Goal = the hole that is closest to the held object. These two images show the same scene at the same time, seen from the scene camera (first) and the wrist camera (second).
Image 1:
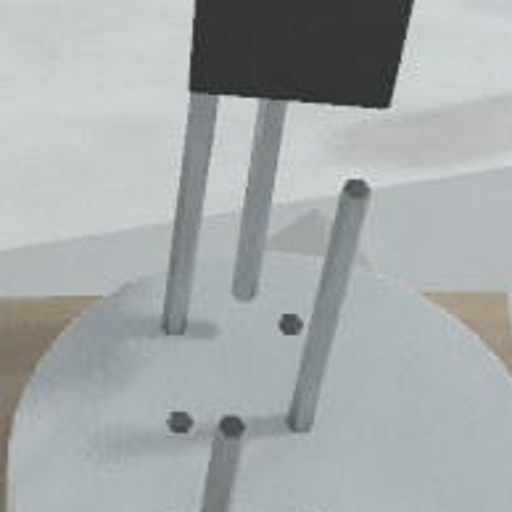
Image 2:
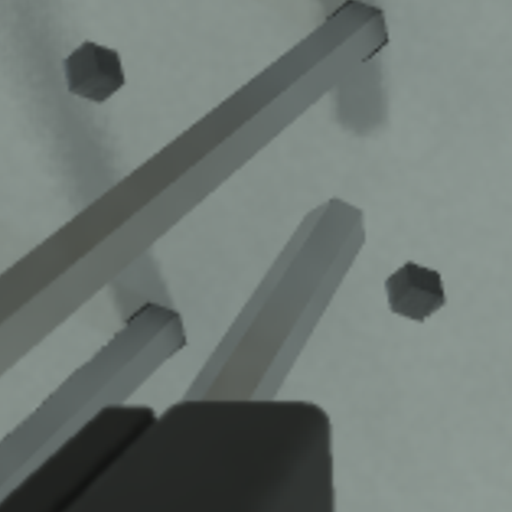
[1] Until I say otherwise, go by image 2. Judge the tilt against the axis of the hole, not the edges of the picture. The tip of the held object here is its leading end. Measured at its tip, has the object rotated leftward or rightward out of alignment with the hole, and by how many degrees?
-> Leftward, 7°
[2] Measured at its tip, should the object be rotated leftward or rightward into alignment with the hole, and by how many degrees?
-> Rightward, 7°
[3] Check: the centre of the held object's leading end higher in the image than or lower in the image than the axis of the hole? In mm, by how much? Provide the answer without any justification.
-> higher, 7.0 mm
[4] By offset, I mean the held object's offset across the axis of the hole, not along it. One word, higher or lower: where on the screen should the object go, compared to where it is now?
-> lower
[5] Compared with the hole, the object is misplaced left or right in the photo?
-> Left
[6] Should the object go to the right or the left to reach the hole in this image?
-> The right
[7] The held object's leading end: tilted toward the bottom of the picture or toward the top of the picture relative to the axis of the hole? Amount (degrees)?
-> down, 1 degree
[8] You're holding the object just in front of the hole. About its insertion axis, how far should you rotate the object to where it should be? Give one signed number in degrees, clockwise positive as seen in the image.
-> -9°
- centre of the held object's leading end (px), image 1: (243, 294)
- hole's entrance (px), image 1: (290, 324)
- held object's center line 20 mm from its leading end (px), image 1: (258, 196)
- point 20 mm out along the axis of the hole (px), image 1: (308, 244)
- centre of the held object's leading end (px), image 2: (336, 226)
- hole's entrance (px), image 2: (415, 291)
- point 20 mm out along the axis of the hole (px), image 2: (298, 441)
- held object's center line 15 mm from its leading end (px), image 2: (272, 329)
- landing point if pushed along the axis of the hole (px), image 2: (384, 175)
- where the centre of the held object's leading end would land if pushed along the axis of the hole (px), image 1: (237, 326)
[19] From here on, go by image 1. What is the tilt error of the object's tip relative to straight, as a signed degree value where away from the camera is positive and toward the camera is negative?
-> -7°
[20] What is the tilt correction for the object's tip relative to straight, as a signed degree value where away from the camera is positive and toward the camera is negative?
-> +7°
